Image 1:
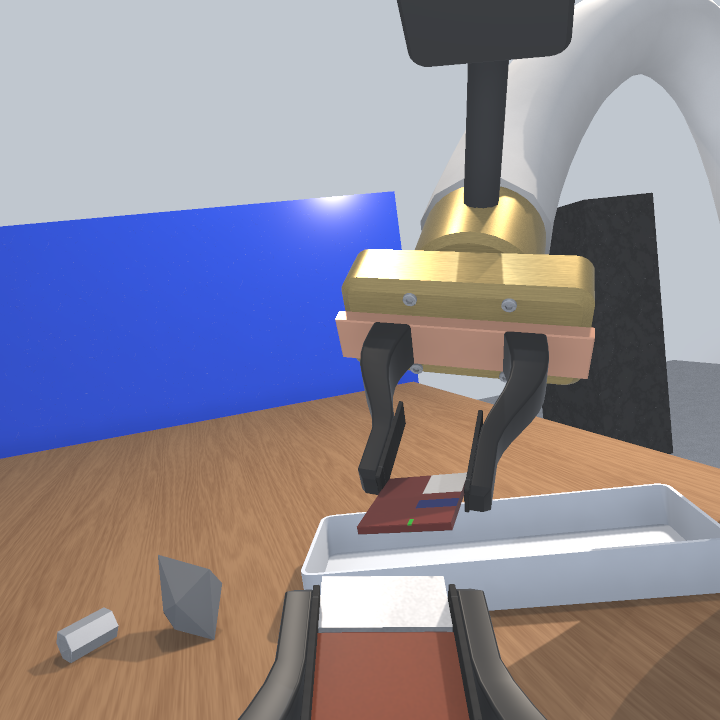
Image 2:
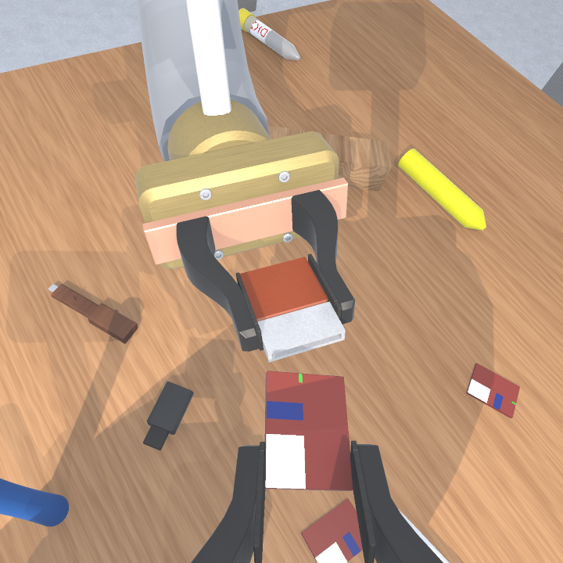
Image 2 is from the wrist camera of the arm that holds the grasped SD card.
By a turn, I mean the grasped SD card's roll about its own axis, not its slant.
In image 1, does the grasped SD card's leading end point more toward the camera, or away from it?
Toward
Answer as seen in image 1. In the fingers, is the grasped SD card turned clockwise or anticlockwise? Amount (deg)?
14 degrees anticlockwise
